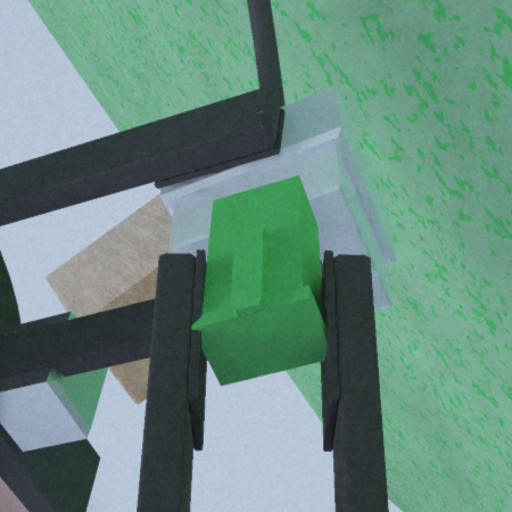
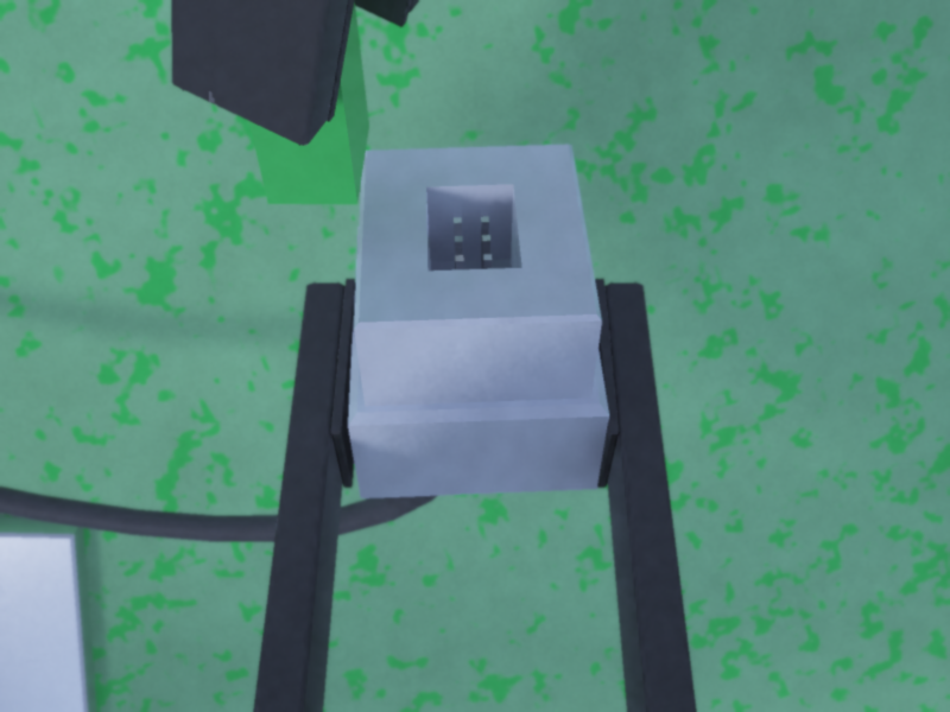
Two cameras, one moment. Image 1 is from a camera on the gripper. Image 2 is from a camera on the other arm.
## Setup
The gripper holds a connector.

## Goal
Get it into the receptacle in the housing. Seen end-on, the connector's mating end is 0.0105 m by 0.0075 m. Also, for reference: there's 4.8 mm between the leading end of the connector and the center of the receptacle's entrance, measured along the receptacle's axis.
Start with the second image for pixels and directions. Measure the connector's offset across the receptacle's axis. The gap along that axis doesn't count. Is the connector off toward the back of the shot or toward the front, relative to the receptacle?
Toward the back
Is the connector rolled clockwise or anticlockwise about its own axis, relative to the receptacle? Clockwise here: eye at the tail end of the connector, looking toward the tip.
clockwise
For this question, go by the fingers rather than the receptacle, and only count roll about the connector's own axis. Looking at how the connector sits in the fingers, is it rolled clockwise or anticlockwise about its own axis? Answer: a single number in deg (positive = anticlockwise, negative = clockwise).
+19
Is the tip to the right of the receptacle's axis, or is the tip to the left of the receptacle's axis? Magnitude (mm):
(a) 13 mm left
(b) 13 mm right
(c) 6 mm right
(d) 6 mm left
a
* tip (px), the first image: [266, 212]
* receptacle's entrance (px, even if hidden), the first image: [283, 278]
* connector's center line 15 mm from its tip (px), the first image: [264, 289]
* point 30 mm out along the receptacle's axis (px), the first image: [290, 446]
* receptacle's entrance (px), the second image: [472, 225]
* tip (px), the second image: [321, 166]
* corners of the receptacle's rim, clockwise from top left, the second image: [426, 187], [513, 184], [522, 267], [427, 271]
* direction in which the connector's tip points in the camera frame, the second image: [0.01, 0.64, 0.77]
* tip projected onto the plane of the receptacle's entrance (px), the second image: [327, 208]
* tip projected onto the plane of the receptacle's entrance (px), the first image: [266, 191]
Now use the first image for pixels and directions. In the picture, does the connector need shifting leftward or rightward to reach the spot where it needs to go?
It needs shifting rightward.
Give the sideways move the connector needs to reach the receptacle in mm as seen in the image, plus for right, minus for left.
+2 mm
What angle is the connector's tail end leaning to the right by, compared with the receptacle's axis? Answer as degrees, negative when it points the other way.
-1
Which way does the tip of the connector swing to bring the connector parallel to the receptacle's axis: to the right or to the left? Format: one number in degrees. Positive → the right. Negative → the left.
-1
